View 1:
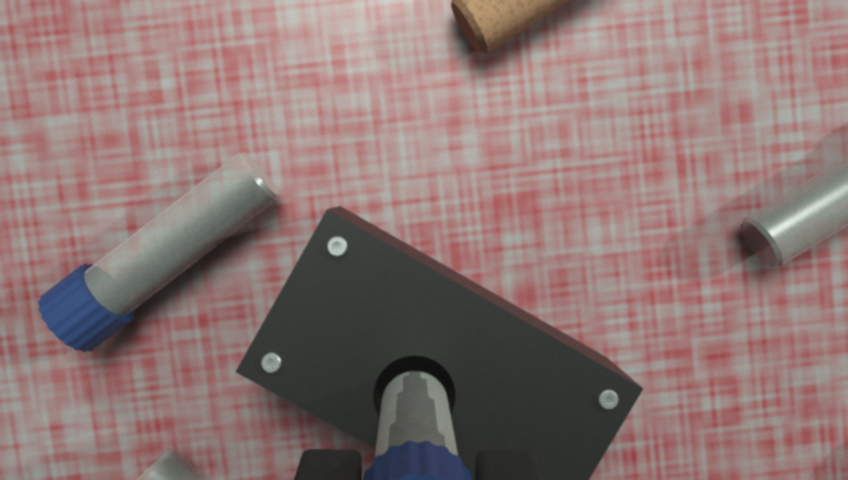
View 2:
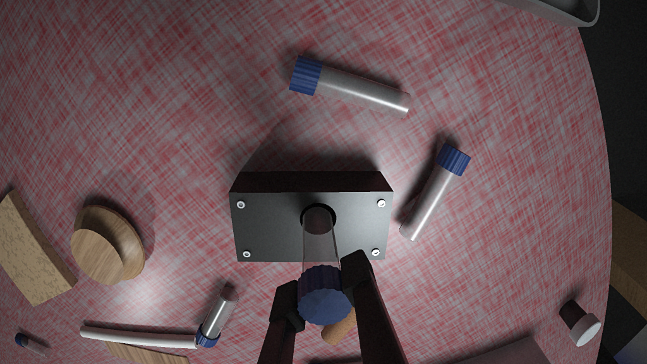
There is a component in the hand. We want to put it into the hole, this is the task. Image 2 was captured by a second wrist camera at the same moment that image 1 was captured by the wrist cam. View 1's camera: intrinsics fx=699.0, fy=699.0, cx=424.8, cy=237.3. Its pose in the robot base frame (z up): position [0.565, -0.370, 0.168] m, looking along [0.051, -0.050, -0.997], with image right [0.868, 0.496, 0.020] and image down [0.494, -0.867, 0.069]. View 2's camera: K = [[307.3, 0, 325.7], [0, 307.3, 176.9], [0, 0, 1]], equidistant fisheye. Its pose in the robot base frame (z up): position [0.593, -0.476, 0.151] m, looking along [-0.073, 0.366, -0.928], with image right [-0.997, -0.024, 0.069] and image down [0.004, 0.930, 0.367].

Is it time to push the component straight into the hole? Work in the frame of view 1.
Yes. It's lined up and straight, so slide it straight in.
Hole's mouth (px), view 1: (414, 396)
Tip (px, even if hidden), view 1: (414, 402)
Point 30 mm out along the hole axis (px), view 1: (415, 450)
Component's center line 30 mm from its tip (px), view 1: (416, 458)
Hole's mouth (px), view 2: (318, 219)
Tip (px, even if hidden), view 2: (317, 218)
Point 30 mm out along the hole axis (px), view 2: (321, 258)
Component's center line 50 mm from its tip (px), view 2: (323, 295)
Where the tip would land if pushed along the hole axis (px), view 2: (317, 217)
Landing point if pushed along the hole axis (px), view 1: (414, 400)
